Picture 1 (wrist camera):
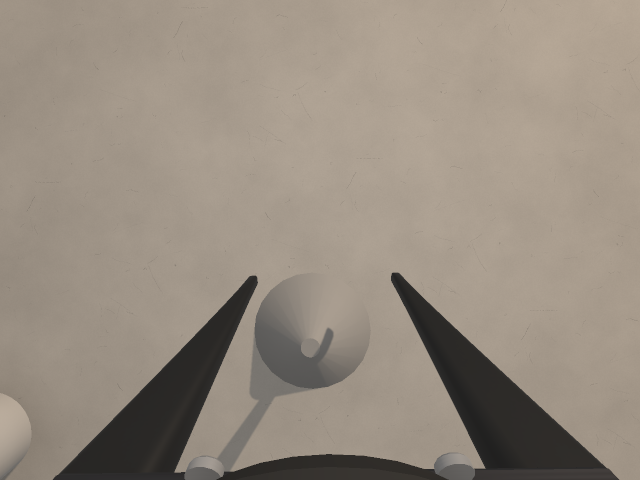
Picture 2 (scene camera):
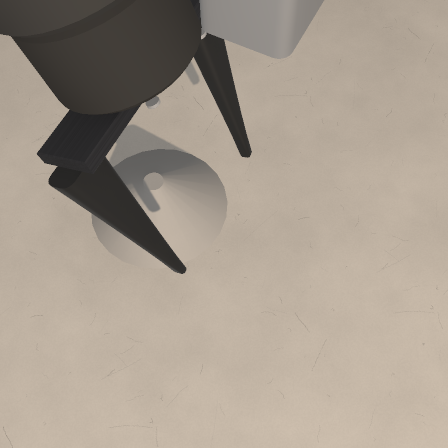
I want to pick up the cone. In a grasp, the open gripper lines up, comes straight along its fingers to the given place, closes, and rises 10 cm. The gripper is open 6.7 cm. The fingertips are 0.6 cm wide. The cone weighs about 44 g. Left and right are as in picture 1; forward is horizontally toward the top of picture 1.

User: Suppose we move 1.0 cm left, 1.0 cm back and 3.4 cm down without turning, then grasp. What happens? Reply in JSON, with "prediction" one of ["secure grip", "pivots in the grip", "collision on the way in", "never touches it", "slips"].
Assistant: {"prediction": "never touches it"}
